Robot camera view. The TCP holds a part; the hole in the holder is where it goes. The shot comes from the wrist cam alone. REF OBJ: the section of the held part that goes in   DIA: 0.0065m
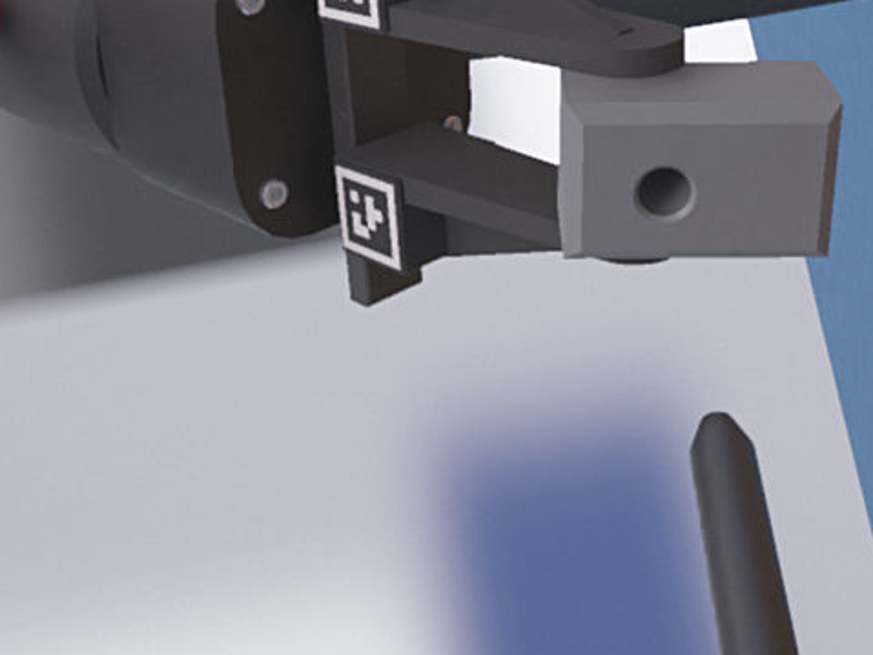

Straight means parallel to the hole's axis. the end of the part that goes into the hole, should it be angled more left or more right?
left

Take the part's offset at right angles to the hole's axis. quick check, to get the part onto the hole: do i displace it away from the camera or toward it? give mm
toward the camera, 5 mm

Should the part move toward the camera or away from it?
toward

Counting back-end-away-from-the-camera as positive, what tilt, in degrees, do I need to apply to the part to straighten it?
-10 degrees

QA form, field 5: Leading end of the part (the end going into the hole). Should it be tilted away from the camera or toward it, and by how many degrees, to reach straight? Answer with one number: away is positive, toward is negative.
10°

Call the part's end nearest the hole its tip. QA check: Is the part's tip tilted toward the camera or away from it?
The tip is tilted 10° toward the camera.

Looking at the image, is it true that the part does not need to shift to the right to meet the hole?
No
